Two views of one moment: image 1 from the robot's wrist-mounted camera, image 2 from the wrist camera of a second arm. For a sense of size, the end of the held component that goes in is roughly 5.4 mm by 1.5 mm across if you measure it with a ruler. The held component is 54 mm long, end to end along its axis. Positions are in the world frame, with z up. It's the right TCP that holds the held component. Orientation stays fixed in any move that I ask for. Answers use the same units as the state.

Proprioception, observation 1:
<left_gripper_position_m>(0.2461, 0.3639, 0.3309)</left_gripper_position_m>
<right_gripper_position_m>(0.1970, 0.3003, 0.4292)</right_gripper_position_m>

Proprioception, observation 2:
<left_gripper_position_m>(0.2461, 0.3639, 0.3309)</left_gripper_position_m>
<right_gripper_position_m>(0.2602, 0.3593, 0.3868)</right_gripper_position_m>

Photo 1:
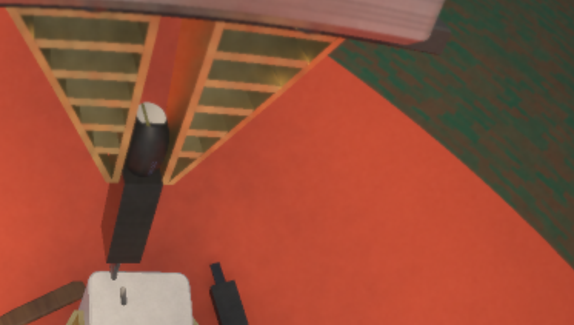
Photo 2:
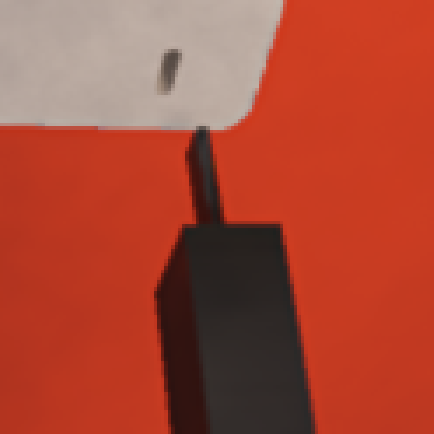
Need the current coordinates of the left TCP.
(0.2461, 0.3639, 0.3309)
